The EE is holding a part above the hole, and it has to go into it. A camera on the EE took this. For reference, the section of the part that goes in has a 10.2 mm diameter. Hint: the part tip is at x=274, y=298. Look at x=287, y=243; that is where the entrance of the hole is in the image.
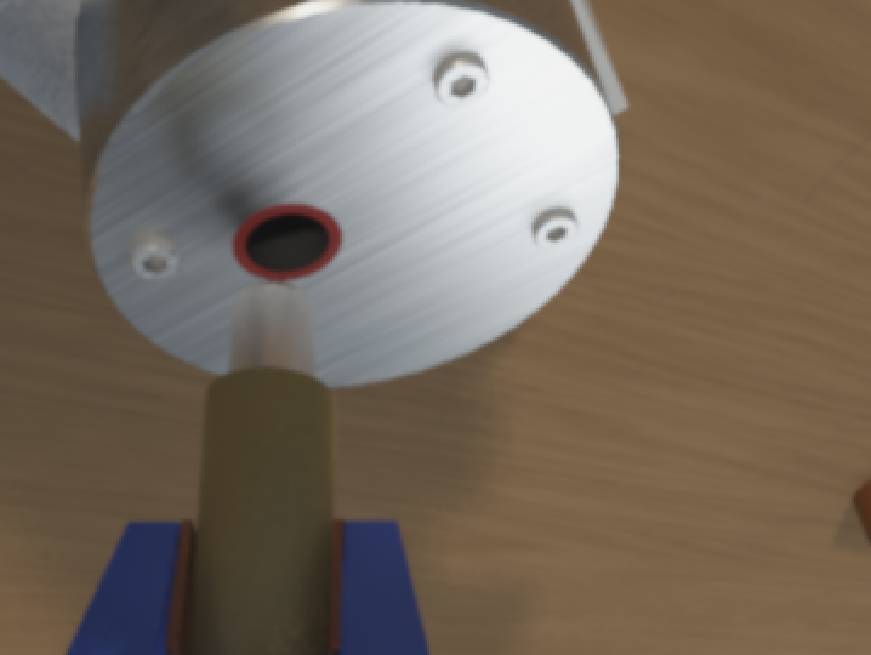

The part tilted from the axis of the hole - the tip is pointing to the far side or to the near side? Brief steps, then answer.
If it were straight, the part would be seen about 51° from end-on
It's seen about 56° from end-on
Its tail end leans 56 - 51 = 5° to the far side, so its tip points to the near side
Final answer: Near side

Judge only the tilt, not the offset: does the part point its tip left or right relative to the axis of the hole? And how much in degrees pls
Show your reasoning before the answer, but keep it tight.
Tip at x=274, y=298
30 mm back along its center line: x=265, y=529
If it were straight, that would be at x=310, y=517
The difference has a component of 46.5 px left
At about 9.15 px/mm, that's 46.5 / 9.15 = 5.1 mm
Its tail end leans asin(5.1 / 30) = 10° that way, so its tip points right
Final answer: 10° right

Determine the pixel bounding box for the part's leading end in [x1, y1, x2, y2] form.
[245, 280, 303, 314]

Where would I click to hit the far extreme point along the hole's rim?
x=292, y=271

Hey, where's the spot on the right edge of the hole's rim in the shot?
x=329, y=237

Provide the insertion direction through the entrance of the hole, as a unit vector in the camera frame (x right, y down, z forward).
[-0.17, -0.89, 0.41]

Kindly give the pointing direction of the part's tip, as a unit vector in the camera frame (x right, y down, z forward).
[0.00, -0.94, 0.35]

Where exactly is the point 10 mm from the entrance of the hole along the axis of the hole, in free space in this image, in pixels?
x=299, y=308

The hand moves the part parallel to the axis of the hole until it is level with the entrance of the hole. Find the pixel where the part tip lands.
x=267, y=251
